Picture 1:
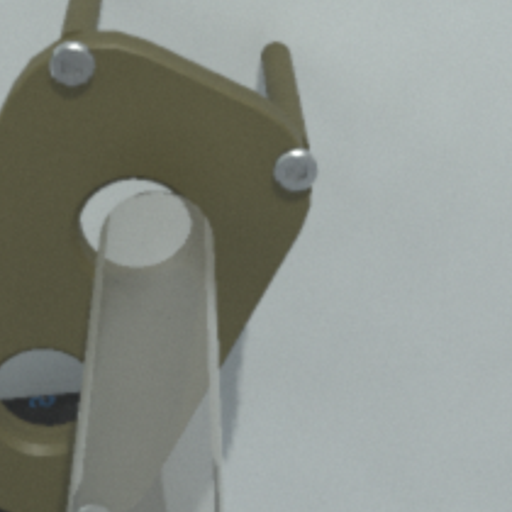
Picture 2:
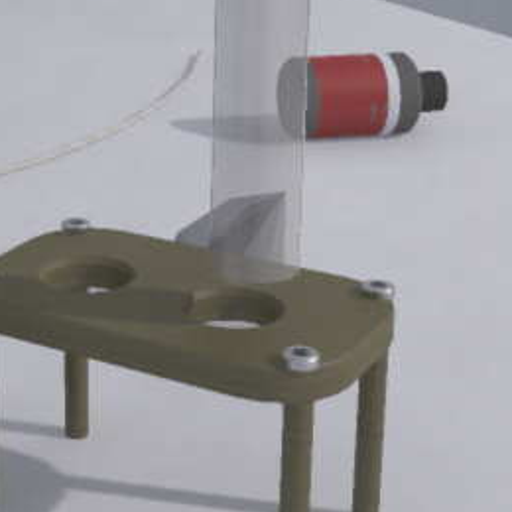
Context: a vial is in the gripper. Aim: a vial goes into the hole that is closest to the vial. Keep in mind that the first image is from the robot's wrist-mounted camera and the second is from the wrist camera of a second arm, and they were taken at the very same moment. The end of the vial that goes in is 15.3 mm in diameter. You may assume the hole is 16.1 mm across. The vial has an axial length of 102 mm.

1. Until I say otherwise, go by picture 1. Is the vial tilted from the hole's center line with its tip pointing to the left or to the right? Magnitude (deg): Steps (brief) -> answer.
Tip at (156, 239)
50 mm back along its center line: (148, 460)
If it were straight, that would be at (148, 460)
The difference has a component of 0.0 px to the left
At about 9.73 px/mm, that's 0.0 / 9.73 = 0.0 mm
Its tail end leans asin(0.0 / 50) = 0° that way
So: 0 degrees
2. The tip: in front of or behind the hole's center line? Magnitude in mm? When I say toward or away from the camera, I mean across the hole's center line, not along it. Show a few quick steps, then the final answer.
Picture 1: tip at (156, 239), hole at (135, 235)
Picture 2: tip at (253, 271), hole at (232, 306)
Let g be the gap along the axis, d the offset away from picture 1's camera, and s the offset to the right in picture 1
s ≈ 2.9 mm
In picture 1 it looks 0.3 mm out along the axis: 0.45 g + 0.89 d - 0.01 s = 0.3
In picture 2 it looks 6.2 mm out along the axis: 0.92 g + 0.01 d - 0.39 s = 6.2
Solving: g = 8.0 mm, d = -3.7 mm
So: 3.7 mm in front
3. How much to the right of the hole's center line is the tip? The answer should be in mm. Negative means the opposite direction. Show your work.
Tip at (156, 239), hole at (135, 235)
Gap along the axis ≈ 8.0 mm
Pushed straight in, it lands at (157, 213)
Its miss has a component of 21.0 px to the right
Scale that way ≈ 7.15 px/mm
Offset = 21.0 / 7.15 = 2.9 mm
So: 2.9
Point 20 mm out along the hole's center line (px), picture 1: (130, 306)
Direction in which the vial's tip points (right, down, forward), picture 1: [0.00, -0.31, 0.95]
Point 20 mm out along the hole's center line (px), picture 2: (235, 199)
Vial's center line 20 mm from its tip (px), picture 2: (257, 160)
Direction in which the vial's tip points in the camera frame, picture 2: [0.01, 0.96, 0.27]
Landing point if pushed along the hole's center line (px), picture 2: (252, 314)
